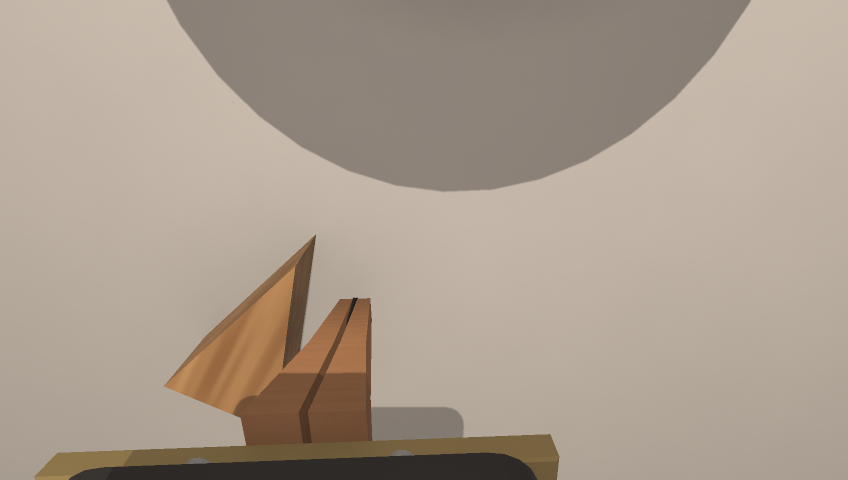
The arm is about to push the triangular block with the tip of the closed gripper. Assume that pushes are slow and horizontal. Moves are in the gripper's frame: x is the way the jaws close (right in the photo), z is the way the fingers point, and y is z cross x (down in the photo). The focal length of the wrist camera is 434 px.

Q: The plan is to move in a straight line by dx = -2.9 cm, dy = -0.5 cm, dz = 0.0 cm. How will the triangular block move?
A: It slides, and turns counterclockwise by about 35° (seen from above).

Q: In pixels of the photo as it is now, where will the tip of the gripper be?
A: (267, 296)

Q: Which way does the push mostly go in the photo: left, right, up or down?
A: left

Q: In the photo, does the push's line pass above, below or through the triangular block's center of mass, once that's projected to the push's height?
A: Above it
